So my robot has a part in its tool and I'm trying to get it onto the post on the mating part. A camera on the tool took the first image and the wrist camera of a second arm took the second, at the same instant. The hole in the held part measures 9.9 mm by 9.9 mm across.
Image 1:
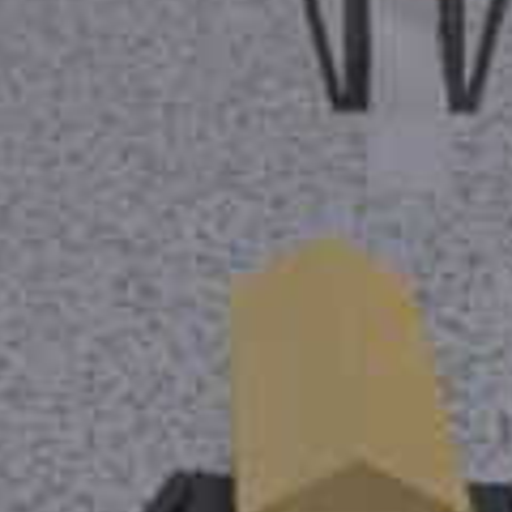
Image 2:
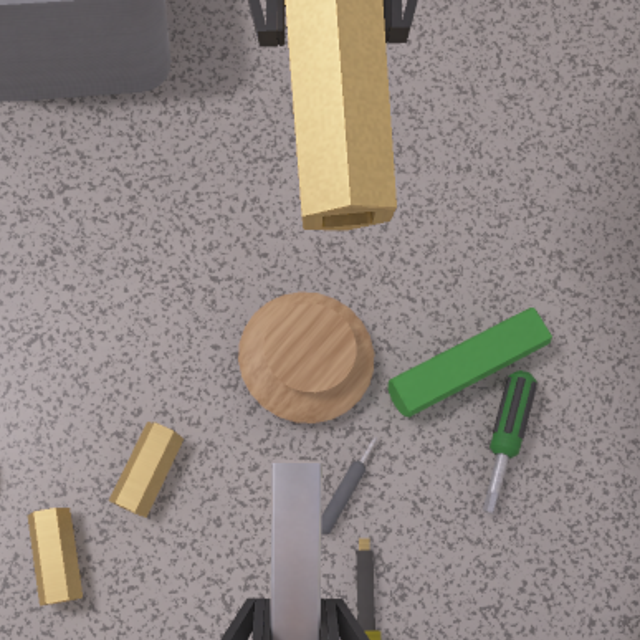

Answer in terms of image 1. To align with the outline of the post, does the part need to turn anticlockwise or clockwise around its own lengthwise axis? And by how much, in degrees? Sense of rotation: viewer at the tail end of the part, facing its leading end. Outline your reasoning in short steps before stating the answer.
Across its leading end, its midline runs from [227, 330] to [409, 330]
Matched to the post, that would run from [227, 333] to [409, 327]
So it's rolled about 2° clockwise
Answer: anticlockwise, 2°
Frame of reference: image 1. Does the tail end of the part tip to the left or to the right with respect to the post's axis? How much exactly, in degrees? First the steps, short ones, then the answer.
Leading end at [318, 330]
30 mm back along its center line: [341, 490]
If it were straight, that would be at [308, 499]
The difference has a component of 32.7 px to the right
At about 12.34 px/mm, that's 32.7 / 12.34 = 2.6 mm
Its tail end leans asin(2.6 / 30) = 5° that way, so its leading end points to the left
Answer: right, 5°
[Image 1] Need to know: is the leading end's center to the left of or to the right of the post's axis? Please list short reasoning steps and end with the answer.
Leading end at [318, 330], post at [408, 155]
Gap along the axis ≈ 46.2 mm
Pushed straight on, it lands at [329, 153]
Its miss has a component of 79.1 px to the left
Scale that way ≈ 8.46 px/mm
Offset = 79.1 / 8.46 = 9.3 mm
Answer: left
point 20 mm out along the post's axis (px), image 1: [411, 223]
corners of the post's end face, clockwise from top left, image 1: [368, 117], [449, 118], [448, 192], [368, 192]
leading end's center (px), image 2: [348, 219]
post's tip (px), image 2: [296, 461]
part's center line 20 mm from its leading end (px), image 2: [340, 112]
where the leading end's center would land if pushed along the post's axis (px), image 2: [345, 462]
